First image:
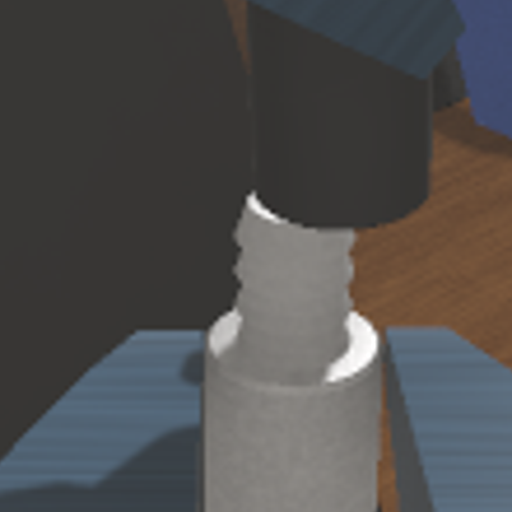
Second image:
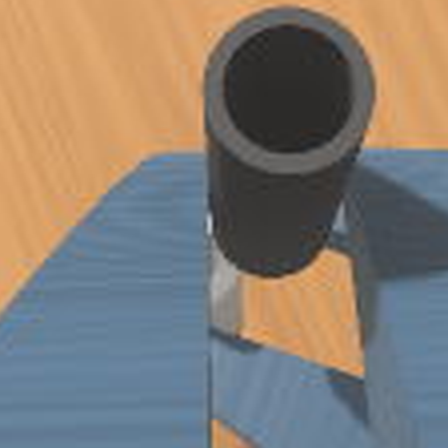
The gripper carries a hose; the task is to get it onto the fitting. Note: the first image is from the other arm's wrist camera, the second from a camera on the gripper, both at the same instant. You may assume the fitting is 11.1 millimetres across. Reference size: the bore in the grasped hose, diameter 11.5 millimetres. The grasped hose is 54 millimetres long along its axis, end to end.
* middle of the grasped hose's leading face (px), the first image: (342, 189)
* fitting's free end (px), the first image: (295, 201)
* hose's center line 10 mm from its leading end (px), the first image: (340, 80)
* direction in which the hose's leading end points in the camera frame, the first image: [0.04, 0.87, 0.48]
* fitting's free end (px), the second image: (176, 224)
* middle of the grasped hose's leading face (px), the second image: (270, 217)
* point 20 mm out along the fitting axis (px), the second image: (170, 182)
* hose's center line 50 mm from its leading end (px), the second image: (287, 103)
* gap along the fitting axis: 6.8 mm
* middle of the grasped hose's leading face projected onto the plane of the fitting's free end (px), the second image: (269, 230)
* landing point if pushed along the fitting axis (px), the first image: (339, 260)

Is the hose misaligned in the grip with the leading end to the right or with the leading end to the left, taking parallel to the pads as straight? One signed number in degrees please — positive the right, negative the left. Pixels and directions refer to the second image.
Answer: 0

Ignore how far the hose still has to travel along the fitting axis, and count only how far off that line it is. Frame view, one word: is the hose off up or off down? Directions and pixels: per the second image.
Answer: down

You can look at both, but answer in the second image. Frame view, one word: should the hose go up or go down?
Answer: up

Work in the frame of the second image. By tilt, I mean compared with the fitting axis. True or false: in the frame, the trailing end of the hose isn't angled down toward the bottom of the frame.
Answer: False

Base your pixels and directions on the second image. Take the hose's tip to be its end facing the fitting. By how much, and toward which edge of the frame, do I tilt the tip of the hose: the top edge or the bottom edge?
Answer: 2° toward the bottom edge
